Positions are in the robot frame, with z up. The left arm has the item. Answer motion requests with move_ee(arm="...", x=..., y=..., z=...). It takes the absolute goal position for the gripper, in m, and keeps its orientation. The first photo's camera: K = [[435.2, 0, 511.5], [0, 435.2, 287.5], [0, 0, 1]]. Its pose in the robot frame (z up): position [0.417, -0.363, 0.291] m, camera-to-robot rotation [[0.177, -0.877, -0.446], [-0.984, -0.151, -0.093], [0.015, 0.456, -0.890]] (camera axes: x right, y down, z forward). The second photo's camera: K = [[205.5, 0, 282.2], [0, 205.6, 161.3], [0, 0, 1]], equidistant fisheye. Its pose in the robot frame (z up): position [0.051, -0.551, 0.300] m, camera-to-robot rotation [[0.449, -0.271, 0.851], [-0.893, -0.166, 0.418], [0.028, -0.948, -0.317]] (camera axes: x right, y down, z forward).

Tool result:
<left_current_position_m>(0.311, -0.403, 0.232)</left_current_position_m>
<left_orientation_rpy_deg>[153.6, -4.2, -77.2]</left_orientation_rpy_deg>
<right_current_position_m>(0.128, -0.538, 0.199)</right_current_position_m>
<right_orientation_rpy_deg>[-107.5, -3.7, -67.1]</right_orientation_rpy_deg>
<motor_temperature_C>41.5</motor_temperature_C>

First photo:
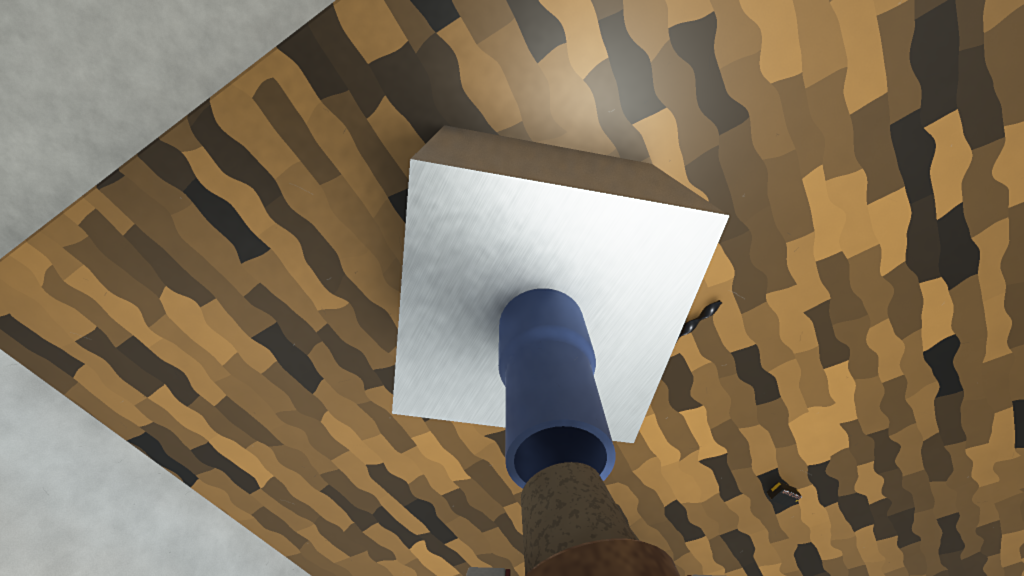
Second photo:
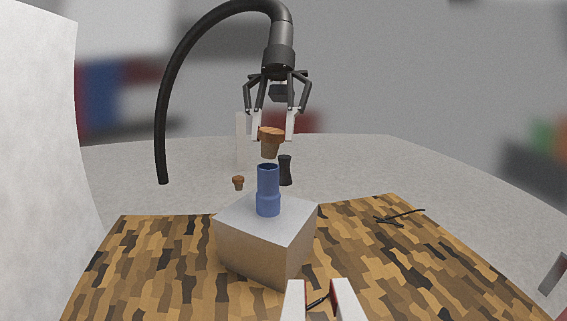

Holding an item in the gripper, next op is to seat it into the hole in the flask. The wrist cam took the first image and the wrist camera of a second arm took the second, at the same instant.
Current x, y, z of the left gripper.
(0.311, -0.403, 0.232)
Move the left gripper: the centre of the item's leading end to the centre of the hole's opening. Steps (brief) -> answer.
Now at (0.311, -0.403, 0.232)
Move by (-0.004, -0.002, -0.015)
x: 0.311 - 0.004 = 0.307
y: -0.403 - 0.002 = -0.405
z: 0.232 - 0.015 = 0.217
Answer: move_ee(arm="left", x=0.307, y=-0.405, z=0.217)
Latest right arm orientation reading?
[-107.5, -3.7, -67.1]
